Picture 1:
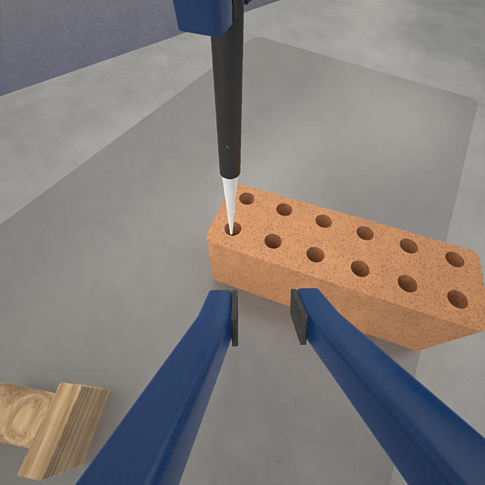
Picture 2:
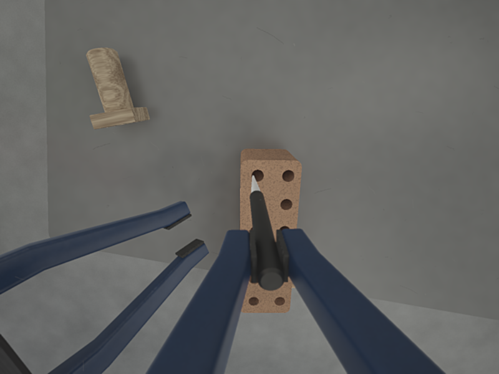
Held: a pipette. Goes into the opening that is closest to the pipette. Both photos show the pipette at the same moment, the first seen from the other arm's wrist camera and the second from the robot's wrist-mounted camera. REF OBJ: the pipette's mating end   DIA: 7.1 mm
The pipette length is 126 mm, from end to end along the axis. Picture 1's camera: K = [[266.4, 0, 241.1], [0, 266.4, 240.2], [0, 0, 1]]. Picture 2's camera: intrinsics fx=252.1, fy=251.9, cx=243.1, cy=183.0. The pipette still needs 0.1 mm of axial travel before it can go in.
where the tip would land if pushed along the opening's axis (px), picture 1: (231, 233)
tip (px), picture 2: (253, 176)
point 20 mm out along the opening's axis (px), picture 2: (259, 183)
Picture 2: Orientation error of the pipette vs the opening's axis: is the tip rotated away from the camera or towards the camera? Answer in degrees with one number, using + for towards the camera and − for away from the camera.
0
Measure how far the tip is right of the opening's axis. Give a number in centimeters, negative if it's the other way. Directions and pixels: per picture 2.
-0.4
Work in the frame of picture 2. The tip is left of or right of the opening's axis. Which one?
left
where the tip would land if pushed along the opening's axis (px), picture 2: (253, 176)
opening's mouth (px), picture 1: (232, 228)
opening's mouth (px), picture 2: (257, 175)
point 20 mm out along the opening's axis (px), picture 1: (232, 206)
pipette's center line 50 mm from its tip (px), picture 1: (229, 167)
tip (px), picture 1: (231, 233)
